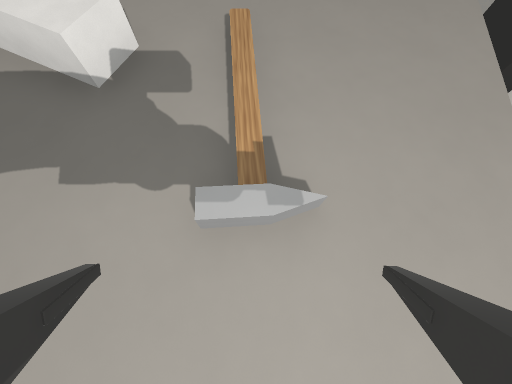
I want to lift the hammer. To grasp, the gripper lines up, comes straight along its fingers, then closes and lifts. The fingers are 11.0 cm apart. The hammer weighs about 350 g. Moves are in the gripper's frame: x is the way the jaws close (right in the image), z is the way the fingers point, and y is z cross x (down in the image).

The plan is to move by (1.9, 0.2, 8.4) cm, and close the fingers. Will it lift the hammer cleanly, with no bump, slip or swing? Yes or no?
No

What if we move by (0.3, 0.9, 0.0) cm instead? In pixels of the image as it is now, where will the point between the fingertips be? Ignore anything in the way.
(252, 289)

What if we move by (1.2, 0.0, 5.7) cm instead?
(265, 221)

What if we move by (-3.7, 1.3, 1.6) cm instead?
(164, 276)
